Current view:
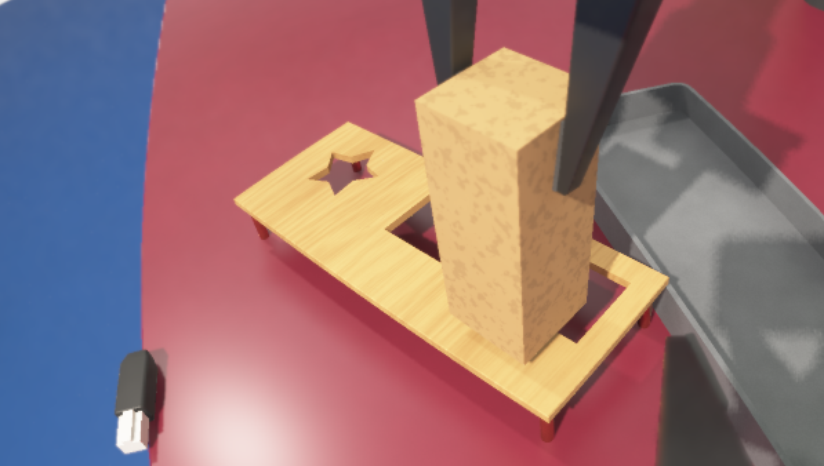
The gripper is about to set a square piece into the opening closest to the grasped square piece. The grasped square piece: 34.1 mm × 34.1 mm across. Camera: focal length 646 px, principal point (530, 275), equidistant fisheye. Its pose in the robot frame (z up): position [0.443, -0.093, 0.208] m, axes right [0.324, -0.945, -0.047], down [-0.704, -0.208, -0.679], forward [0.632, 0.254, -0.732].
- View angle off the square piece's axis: 38°
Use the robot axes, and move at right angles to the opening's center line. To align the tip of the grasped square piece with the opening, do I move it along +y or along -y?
-y
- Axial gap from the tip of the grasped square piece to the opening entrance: 7 mm
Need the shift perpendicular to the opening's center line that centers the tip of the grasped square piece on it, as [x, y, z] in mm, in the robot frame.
[18.5, -11.9, 0.0]
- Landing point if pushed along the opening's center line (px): (519, 320)
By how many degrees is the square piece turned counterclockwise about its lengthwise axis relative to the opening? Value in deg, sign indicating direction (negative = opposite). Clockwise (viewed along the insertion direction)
-1
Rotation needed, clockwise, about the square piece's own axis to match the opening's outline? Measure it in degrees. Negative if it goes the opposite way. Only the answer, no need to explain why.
-1
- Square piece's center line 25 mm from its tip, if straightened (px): (513, 258)
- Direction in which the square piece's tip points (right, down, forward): [0.01, 0.65, 0.76]
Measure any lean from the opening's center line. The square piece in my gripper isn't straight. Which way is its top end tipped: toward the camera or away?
Toward the camera.
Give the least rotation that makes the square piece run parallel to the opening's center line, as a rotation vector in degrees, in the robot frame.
[-3, 2, 0]
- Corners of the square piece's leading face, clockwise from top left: (449, 313), (513, 257), (586, 302), (524, 365)
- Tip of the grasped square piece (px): (518, 308)
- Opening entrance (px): (566, 290)
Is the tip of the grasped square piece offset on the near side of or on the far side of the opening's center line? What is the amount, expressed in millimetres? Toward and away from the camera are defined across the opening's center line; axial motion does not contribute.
13 mm to the near side
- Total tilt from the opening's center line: 3°
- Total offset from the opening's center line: 22 mm
